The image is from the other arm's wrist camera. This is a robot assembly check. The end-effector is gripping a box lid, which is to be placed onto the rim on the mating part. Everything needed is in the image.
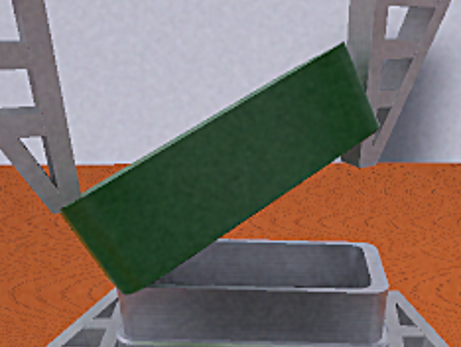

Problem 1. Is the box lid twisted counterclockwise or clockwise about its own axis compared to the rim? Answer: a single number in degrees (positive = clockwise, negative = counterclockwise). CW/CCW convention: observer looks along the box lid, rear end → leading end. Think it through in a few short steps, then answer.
Across its leading end, its midline runs from (116, 287) to (350, 132)
Matched to the rim, that would run from (123, 265) to (378, 133)
So it's rolled about 32° counterclockwise
Answer: -32
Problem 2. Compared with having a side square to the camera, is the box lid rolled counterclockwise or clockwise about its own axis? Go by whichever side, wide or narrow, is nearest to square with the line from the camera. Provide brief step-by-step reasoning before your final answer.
Across its leading end, its midline runs from (116, 287) to (350, 132)
Square to the camera, that would run from (116, 277) to (370, 129)
So it's rolled about 18° counterclockwise
Answer: Counterclockwise
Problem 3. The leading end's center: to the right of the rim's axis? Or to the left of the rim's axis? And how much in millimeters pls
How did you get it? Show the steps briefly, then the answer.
Leading end at (242, 203), rim at (255, 262)
Gap along the axis ≈ 15.0 mm
Pushed straight on, it lands at (244, 269)
Its miss has a component of 11.2 px left
Scale that way ≈ 4.5 px/mm
Offset = 11.2 / 4.5 = 2.5 mm
Answer: 2.5 mm left
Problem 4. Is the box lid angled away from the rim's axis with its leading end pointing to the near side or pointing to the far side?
Near side
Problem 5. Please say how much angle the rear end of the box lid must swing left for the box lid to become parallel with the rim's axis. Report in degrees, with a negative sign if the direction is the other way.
-28
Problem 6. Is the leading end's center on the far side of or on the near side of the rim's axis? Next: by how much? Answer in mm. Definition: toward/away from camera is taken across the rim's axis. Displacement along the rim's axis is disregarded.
3.8 mm to the near side
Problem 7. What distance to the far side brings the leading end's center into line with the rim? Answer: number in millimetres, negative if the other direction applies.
3.8
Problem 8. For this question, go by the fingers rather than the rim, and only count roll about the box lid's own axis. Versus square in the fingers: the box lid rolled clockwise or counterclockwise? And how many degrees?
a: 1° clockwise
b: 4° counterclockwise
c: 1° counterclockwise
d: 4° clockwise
d
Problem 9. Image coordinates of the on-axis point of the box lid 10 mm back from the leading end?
(217, 159)
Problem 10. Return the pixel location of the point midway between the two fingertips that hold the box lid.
(232, 181)
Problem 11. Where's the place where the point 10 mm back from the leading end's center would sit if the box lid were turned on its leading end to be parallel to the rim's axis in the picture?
(241, 154)
